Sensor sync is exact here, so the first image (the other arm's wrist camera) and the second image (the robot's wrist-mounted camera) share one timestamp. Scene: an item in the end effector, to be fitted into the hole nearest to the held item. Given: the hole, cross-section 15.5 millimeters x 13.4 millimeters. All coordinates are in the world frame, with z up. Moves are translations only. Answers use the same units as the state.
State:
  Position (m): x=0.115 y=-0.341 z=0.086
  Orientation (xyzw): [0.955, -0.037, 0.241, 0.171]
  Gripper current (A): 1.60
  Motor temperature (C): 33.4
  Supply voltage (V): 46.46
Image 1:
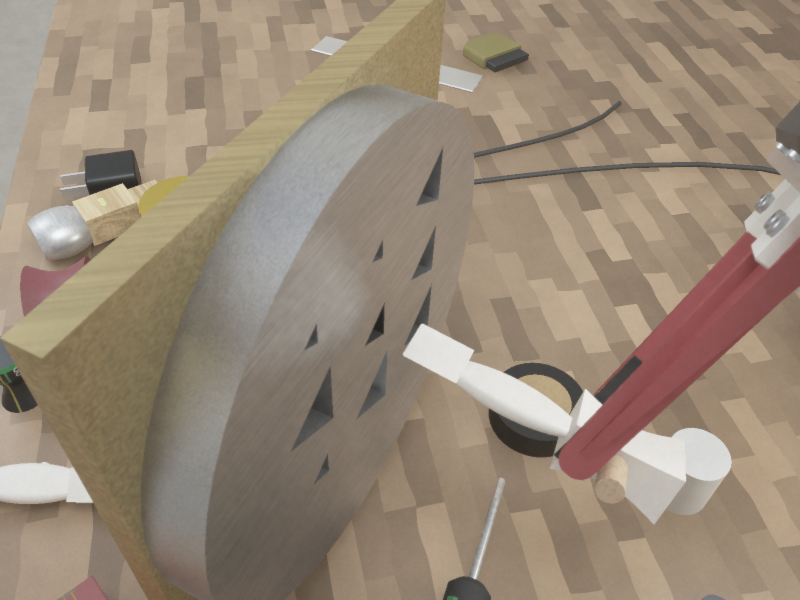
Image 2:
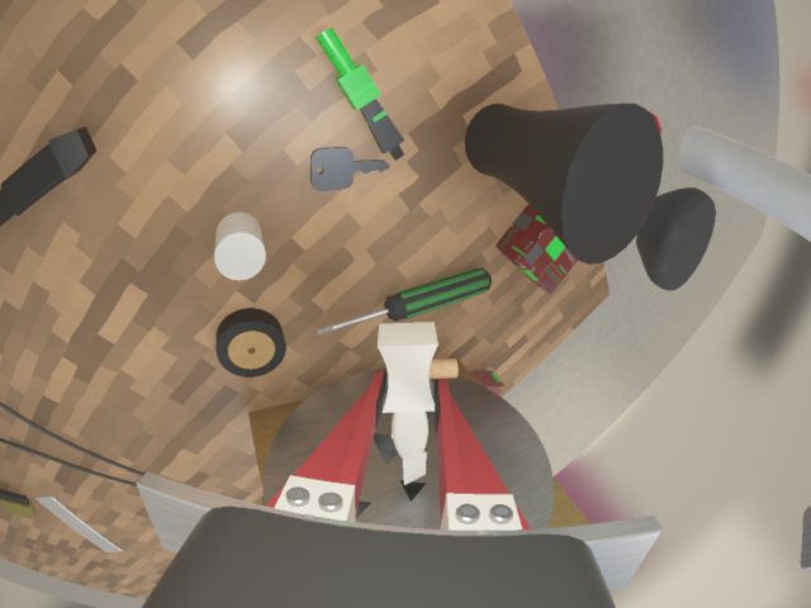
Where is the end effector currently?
x=0.115 y=-0.341 z=0.086

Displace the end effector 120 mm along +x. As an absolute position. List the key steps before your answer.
Now at x=0.115 y=-0.341 z=0.086
Move by x=0.120 y=0.000 z=0.000
x: 0.115 + 0.120 = 0.235
y: -0.341 + 0.000 = -0.341
z: 0.086 + 0.000 = 0.086
=> x=0.235 y=-0.341 z=0.086
